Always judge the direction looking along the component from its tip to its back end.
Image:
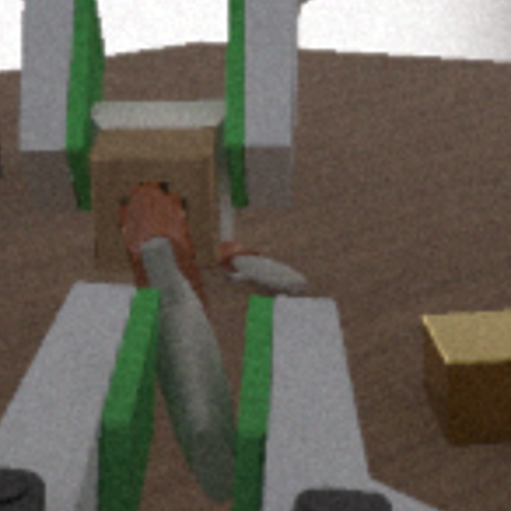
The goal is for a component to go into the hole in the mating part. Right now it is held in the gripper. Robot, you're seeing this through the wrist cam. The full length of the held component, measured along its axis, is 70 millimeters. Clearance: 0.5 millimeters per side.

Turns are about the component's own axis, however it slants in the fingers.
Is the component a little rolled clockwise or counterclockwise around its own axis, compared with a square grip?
clockwise
